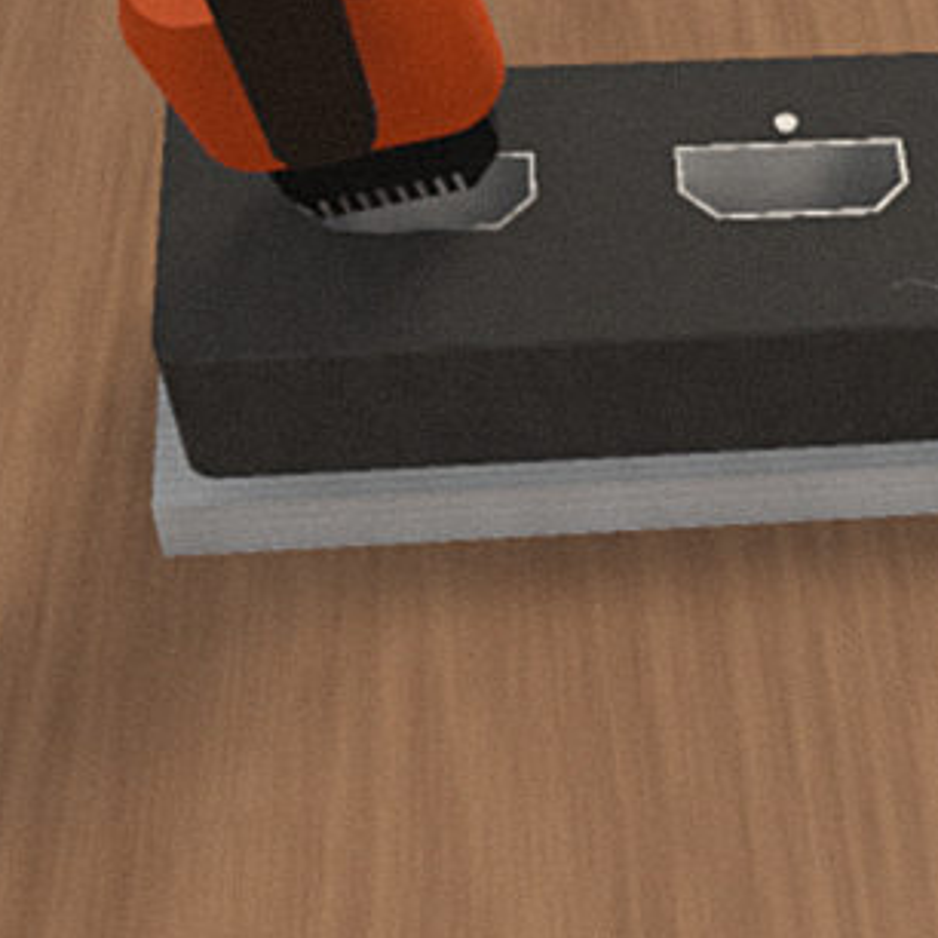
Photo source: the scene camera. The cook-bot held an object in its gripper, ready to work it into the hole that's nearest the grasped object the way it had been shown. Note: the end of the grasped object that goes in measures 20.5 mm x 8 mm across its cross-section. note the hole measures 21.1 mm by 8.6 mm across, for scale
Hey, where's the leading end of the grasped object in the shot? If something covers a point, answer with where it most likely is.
(391, 164)
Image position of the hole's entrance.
(417, 194)
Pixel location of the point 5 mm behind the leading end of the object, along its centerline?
(379, 142)
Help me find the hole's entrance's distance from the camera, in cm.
22.3 cm
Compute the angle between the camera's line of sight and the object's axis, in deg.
26°
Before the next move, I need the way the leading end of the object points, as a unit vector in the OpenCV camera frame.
[0.04, 0.20, 0.98]
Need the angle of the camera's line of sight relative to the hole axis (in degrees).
43°
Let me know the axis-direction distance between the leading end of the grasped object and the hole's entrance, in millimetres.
4.2 mm
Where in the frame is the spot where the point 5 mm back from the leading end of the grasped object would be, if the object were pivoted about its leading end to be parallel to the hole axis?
(385, 125)
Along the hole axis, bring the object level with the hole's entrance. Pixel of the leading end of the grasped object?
(396, 196)
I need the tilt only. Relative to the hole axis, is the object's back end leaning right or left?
Left
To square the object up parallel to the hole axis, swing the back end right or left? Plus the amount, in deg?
Right, 9°
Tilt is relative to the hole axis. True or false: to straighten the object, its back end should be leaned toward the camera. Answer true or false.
false
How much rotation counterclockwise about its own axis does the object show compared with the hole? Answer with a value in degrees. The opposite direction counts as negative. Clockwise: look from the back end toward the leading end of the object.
6
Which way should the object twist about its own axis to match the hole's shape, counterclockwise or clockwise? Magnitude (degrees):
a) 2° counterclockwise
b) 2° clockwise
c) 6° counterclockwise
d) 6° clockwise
d
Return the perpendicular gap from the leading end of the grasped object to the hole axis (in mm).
2.0 mm
